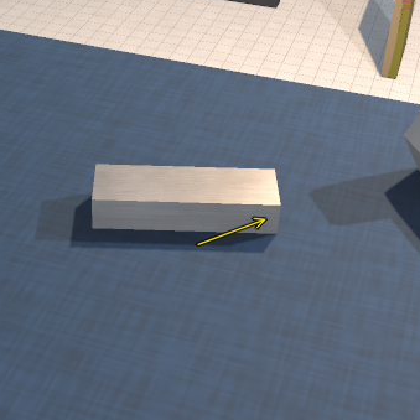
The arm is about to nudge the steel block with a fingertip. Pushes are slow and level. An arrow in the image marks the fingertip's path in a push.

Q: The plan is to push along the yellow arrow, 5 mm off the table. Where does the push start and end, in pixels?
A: From (197, 244) to (264, 219)

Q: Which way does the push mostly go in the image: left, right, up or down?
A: right

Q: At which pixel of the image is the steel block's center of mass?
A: (184, 198)

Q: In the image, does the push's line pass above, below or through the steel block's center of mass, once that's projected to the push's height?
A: Below it

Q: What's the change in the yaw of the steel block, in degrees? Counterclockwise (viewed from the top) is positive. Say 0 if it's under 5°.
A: 14
